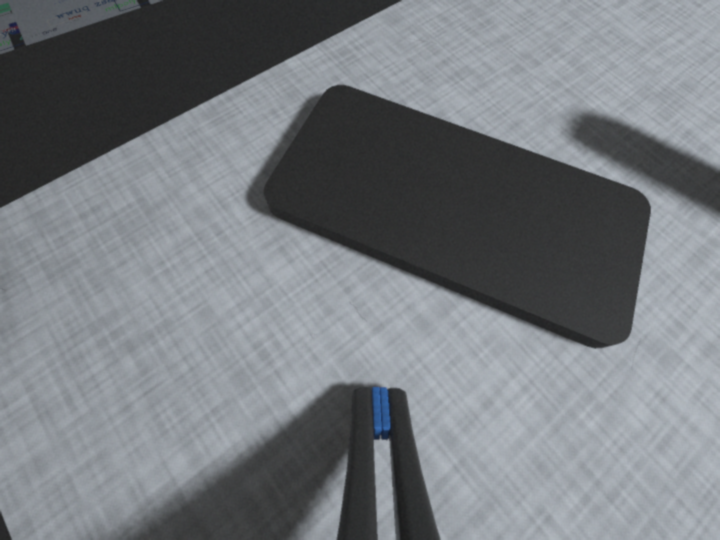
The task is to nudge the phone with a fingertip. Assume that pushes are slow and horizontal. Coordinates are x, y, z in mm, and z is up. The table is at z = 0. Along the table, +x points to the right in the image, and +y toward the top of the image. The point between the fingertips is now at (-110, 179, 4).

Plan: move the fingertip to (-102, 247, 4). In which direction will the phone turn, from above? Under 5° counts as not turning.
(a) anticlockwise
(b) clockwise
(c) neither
b

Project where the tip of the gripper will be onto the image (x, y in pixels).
(394, 208)
